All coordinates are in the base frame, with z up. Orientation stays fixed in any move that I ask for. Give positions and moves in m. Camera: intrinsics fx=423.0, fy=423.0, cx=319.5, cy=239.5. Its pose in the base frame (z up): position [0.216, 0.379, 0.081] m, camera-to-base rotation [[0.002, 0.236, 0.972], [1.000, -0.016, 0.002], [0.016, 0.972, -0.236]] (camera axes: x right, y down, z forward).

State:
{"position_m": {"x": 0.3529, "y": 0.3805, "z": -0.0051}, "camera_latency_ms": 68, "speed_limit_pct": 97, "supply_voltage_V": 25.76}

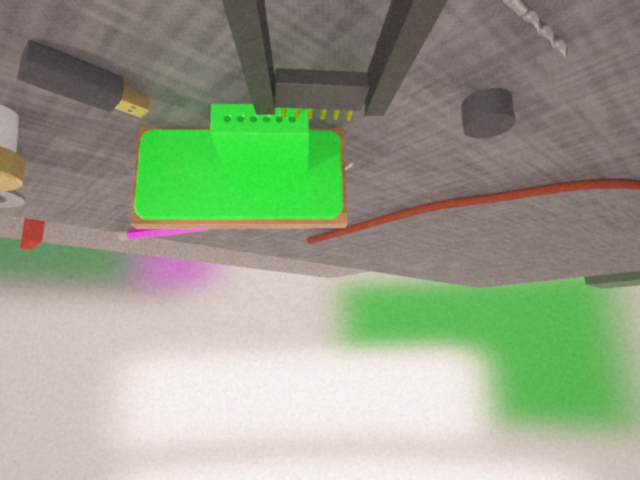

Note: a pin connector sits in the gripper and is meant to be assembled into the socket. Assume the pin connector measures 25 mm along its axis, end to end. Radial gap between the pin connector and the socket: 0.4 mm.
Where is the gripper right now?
{"x": 0.3529, "y": 0.3805, "z": -0.0051}
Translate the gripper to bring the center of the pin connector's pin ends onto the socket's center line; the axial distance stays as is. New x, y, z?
{"x": 0.3519, "y": 0.3585, "z": -0.0054}
